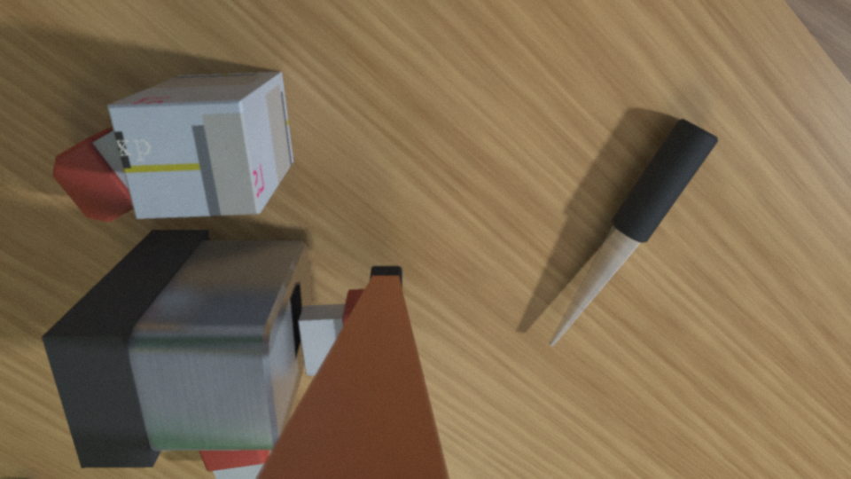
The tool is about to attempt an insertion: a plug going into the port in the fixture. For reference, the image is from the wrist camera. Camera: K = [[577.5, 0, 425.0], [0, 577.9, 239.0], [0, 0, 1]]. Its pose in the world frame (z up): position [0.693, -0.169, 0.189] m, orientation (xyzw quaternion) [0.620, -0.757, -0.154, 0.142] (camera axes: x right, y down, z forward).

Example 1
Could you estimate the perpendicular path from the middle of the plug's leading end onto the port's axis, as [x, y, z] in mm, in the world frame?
[7.4, -1.6, -0.2]
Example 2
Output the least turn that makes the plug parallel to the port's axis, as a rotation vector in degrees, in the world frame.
[0, 0, -3]
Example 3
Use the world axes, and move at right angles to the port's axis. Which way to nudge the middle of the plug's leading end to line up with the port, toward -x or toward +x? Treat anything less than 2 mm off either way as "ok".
+x
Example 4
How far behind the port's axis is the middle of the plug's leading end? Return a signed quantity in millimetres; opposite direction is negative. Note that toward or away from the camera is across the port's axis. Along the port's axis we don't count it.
+3.9
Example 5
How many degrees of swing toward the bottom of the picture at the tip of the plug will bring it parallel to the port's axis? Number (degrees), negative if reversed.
-3
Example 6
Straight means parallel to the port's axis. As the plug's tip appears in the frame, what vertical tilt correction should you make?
Tip tilted up
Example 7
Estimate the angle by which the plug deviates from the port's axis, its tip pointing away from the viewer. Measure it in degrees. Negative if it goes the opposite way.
+1
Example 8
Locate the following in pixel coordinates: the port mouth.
(297, 315)
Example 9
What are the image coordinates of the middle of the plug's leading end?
(306, 335)
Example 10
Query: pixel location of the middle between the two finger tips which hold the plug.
(387, 320)
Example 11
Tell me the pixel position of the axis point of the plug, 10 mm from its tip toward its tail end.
(336, 334)
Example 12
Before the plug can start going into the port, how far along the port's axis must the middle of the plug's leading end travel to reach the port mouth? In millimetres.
2.3 mm
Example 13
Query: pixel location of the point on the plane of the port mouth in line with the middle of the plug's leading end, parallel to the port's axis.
(299, 335)
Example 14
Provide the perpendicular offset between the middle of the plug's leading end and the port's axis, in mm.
7.6 mm
